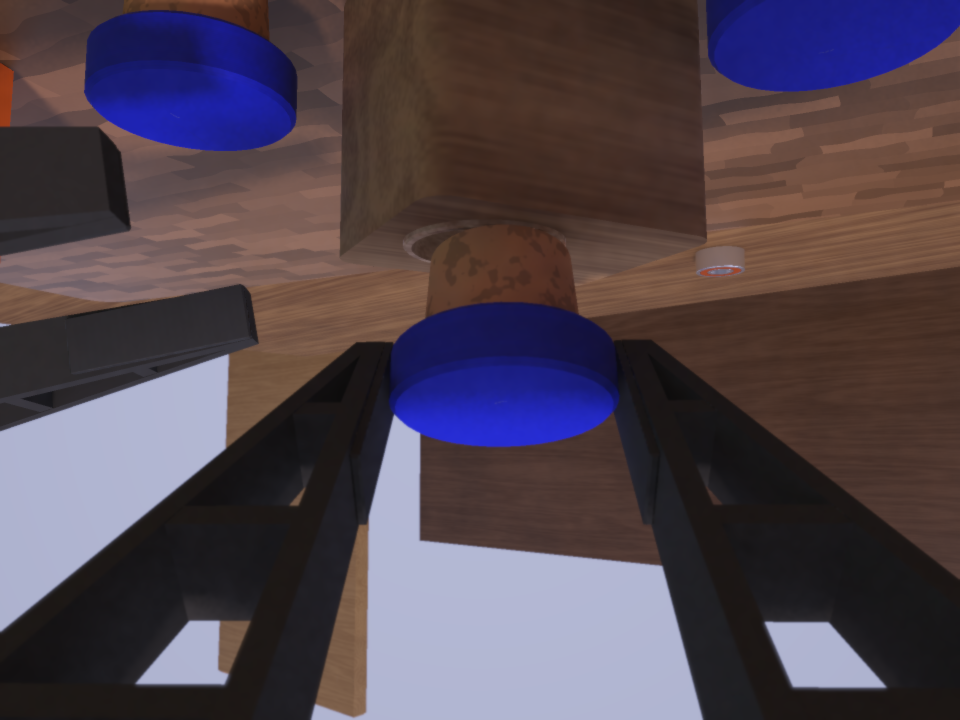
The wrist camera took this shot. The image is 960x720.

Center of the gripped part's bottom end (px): [500, 265]
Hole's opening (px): [484, 249]
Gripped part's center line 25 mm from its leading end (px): [503, 393]
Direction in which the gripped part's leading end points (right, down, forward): [-0.01, -0.90, 0.43]
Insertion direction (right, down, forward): [0.00, -0.99, 0.12]
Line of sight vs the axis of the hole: 75°
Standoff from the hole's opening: 4.2 mm
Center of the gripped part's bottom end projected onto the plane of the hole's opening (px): [500, 242]

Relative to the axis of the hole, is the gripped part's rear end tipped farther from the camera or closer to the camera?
Closer

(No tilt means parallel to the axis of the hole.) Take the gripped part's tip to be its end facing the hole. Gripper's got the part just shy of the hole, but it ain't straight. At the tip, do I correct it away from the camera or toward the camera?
Toward

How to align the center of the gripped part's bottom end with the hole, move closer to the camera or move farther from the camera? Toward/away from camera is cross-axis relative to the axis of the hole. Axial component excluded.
Farther

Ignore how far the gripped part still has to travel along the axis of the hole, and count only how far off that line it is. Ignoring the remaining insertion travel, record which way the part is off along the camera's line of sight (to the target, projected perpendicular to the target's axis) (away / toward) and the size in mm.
Toward, 4.6 mm
